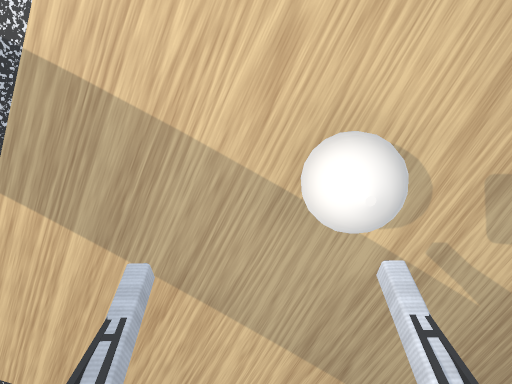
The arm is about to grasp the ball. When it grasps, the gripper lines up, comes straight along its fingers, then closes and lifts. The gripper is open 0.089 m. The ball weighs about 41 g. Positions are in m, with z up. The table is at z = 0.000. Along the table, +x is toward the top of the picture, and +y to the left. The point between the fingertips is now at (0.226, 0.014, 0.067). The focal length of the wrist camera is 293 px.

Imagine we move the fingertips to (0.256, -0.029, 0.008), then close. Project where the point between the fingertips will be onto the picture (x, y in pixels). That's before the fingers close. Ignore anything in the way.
(341, 160)

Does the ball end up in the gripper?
Yes
